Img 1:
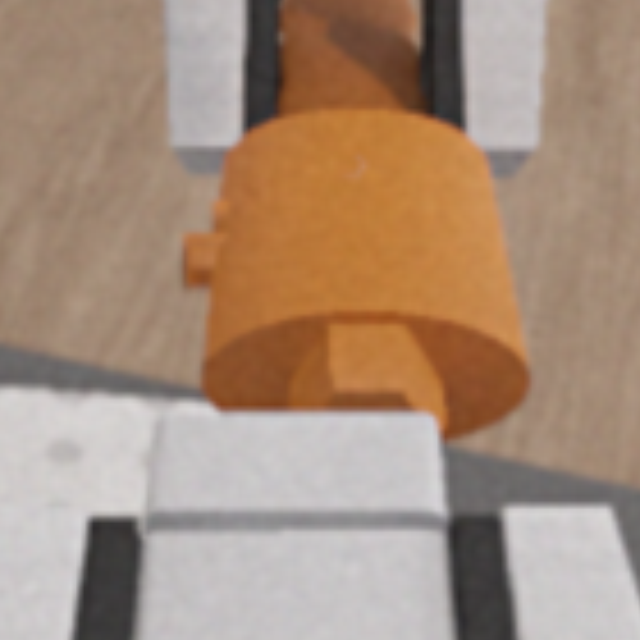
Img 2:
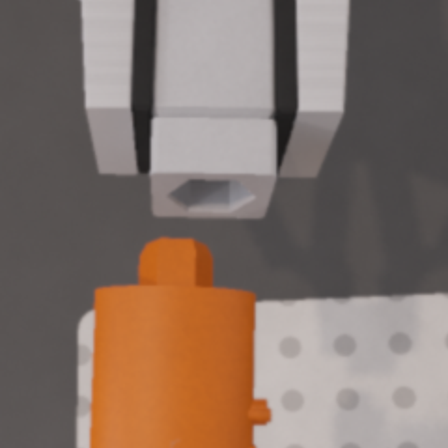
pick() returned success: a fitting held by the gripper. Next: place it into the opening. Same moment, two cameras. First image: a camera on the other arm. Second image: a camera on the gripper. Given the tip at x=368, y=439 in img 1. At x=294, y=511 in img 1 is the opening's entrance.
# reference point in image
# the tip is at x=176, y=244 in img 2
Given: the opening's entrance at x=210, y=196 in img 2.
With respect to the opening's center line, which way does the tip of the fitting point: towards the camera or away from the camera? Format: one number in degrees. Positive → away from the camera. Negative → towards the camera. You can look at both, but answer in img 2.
-7.0
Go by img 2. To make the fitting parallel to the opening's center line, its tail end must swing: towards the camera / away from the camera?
towards
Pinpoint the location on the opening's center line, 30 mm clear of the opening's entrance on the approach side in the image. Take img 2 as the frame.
x=208, y=446
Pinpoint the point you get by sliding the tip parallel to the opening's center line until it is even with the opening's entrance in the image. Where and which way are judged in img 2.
x=177, y=197
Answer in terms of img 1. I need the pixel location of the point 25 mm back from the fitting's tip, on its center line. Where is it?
x=358, y=226
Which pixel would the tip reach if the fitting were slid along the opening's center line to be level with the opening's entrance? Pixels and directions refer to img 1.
x=372, y=518
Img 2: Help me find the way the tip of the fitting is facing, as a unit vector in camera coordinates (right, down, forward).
[0.03, -0.99, 0.10]
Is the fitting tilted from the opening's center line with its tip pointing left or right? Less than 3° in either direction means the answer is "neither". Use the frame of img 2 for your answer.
neither
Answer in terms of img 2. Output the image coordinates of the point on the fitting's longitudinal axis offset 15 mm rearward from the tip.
x=173, y=370
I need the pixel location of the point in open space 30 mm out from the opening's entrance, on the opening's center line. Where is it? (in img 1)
x=295, y=189
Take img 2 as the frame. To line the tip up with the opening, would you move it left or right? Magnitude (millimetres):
4.0 mm right
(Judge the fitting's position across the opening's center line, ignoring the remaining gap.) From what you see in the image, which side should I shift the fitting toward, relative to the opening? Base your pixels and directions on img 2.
The right
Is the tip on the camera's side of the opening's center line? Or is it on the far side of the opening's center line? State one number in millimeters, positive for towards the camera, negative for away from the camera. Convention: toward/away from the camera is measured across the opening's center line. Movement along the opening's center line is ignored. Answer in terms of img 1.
-0.6
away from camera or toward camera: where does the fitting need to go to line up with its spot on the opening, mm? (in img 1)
toward camera, 0.6 mm
